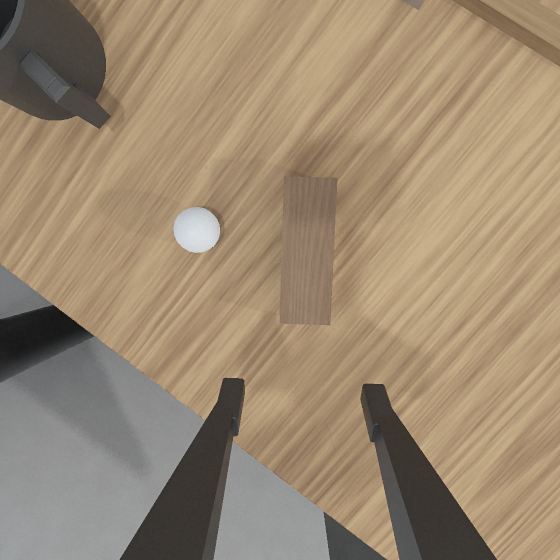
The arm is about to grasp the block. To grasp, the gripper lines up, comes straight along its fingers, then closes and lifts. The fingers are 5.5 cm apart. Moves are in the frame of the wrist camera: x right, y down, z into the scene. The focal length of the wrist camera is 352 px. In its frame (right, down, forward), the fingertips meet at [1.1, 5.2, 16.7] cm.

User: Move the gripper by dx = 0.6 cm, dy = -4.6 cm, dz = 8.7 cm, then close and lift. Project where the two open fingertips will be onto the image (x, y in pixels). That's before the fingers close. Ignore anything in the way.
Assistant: [265, 285] and [341, 288]

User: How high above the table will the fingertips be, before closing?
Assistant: 1.9 cm

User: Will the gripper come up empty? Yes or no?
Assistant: No
